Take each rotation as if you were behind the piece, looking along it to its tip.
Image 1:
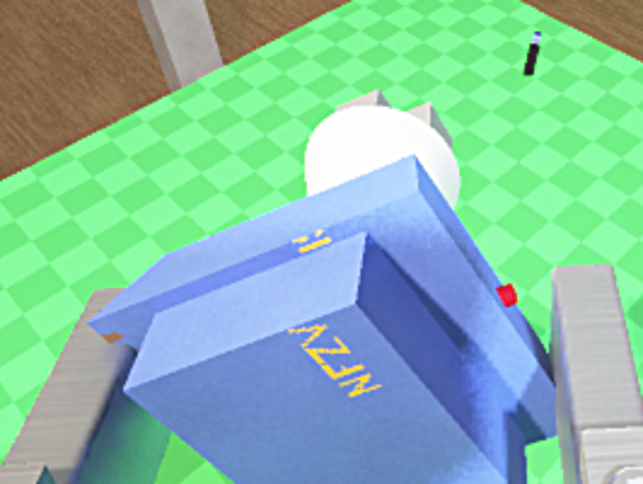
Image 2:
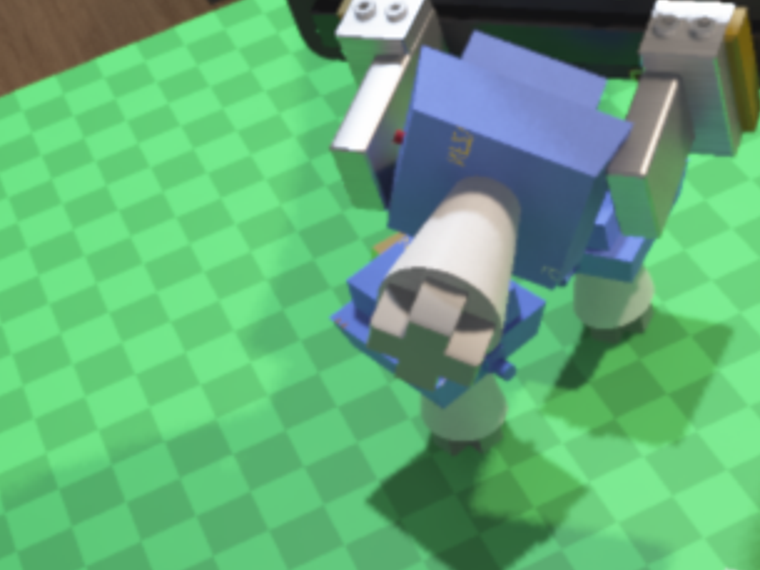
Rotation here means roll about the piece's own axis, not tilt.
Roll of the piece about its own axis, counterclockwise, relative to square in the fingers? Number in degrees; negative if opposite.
24
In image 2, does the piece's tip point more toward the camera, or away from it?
Toward
